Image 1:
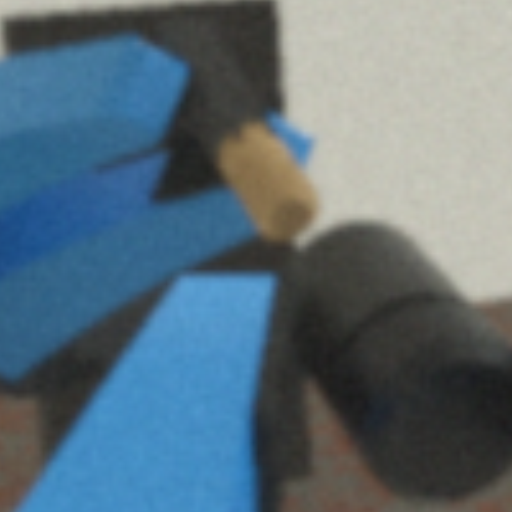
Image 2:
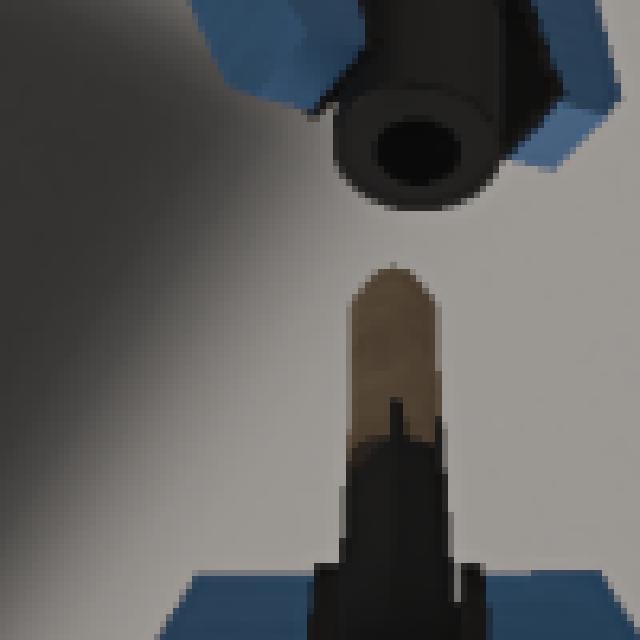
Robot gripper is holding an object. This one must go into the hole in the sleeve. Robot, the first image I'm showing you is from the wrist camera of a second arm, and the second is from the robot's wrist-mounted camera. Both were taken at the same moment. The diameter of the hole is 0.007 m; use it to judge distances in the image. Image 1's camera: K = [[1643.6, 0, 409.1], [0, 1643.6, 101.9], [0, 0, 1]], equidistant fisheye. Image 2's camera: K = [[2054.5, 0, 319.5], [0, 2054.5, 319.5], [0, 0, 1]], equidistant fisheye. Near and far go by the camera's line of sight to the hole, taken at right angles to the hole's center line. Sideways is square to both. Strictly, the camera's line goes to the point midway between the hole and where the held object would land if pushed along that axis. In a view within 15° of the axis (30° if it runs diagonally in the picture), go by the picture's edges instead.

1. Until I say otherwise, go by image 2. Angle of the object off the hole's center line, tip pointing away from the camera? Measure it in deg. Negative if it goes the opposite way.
-0.9
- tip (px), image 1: (293, 218)
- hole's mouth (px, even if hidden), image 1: (352, 294)
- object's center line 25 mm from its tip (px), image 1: (236, 131)
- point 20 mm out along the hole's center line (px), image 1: (284, 207)
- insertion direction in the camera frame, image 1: [0.35, 0.30, -0.89]
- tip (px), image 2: (393, 285)
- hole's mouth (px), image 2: (417, 152)
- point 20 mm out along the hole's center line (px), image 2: (408, 333)
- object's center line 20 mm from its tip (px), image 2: (394, 496)
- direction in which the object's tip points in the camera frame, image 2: [0.02, -0.72, 0.69]
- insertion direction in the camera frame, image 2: [0.07, -0.71, 0.70]
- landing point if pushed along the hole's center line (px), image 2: (401, 156)
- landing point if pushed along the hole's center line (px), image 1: (343, 282)
